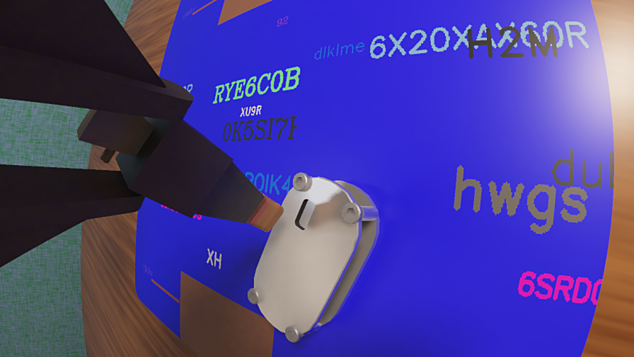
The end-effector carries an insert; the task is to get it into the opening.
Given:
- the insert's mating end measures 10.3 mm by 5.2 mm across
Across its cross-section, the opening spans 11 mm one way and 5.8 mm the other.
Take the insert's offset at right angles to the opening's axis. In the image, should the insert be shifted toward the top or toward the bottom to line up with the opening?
Toward the top

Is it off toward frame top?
No

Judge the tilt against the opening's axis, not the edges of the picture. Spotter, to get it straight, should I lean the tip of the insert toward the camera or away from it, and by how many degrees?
Toward the camera, 10°

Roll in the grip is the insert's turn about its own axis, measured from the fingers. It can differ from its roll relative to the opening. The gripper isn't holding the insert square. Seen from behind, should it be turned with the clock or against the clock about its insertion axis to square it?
It should be turned with the clock.

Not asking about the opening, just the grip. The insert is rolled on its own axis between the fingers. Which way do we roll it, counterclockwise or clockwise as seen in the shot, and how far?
Clockwise, 12°

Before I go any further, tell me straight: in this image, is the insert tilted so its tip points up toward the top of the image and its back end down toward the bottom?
No

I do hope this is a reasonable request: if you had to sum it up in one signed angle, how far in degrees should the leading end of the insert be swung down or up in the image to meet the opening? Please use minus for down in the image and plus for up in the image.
+17°

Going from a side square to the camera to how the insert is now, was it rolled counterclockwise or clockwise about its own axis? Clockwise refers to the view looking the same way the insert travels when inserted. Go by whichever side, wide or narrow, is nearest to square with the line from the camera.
clockwise

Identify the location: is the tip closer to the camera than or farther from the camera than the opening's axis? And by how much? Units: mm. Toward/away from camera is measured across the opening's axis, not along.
farther, 6 mm

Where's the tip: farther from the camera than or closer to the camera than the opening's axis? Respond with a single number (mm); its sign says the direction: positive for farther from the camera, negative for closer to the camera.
+6
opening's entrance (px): (304, 214)
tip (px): (272, 217)
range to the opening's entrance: 11.1 cm
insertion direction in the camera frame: [0.59, 0.11, 0.80]
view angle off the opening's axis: 39 deg
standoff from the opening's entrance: 11 mm
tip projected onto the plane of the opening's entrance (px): (292, 218)
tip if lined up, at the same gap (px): (284, 214)
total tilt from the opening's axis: 20 deg
